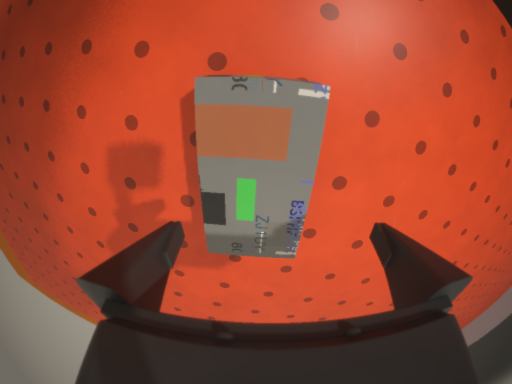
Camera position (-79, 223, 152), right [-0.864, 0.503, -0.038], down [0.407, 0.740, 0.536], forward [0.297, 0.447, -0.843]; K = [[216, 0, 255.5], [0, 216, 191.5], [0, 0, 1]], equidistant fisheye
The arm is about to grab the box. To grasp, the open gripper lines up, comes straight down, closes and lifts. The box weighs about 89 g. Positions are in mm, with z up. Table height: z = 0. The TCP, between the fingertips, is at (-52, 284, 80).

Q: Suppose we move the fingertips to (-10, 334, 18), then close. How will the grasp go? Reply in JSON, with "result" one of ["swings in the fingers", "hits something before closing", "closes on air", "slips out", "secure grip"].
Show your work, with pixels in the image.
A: Open fingertips: (206, 235) and (309, 236)
Their height above the table: 18 mm
Way in: clear.
The fingers overlap it by 22 mm from their tips.
Width at the pads: 69 mm
Once gripped, the pads press on it head-on.
Weight: about 89 g
Center of mass: (256, 172), 63 mm horizontally from the middle of where it's gripped
The pads can hold that.
Answer: {"result": "secure grip"}

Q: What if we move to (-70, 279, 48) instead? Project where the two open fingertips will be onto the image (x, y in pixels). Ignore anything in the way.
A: (219, 171) and (375, 174)

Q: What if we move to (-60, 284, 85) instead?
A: (192, 229) and (388, 229)
